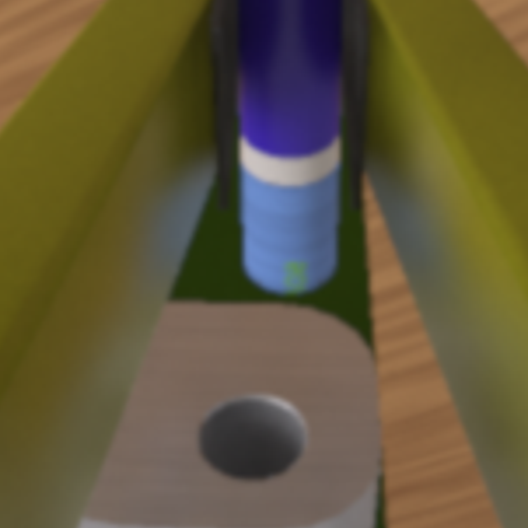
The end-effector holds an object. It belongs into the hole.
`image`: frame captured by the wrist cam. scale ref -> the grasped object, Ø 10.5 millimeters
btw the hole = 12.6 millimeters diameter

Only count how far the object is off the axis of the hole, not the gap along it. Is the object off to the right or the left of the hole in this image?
The right
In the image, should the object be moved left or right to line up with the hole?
Left
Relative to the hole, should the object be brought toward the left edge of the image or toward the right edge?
It should be brought toward the left edge.
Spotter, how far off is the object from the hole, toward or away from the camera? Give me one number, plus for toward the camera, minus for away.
-13 mm
